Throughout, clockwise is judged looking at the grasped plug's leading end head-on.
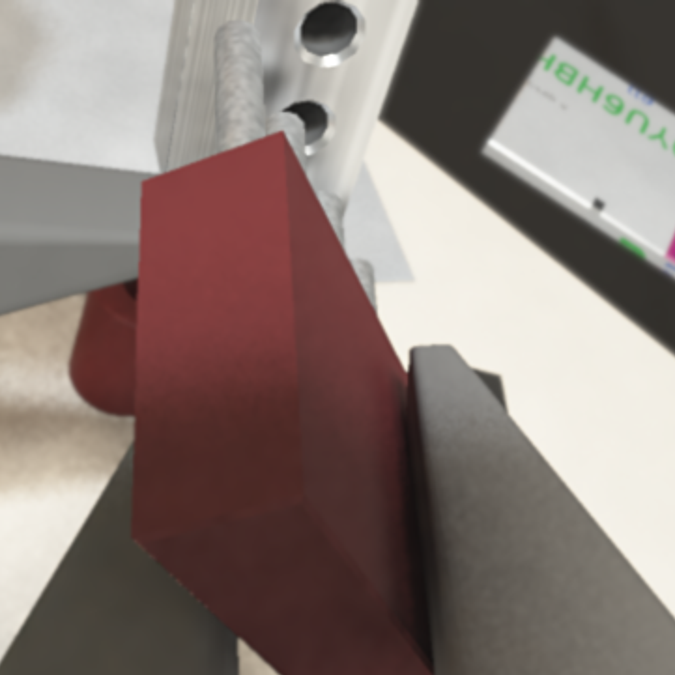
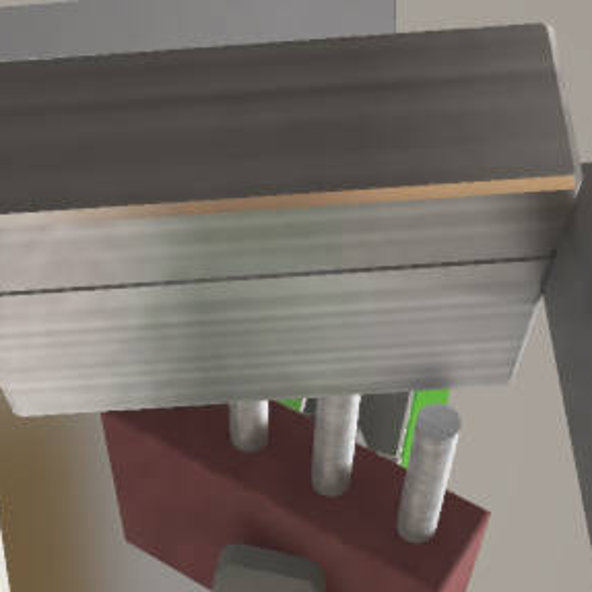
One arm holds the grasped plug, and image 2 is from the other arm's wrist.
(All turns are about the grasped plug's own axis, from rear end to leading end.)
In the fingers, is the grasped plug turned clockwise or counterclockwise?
Clockwise
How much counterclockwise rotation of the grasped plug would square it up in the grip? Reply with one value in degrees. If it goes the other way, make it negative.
18.5
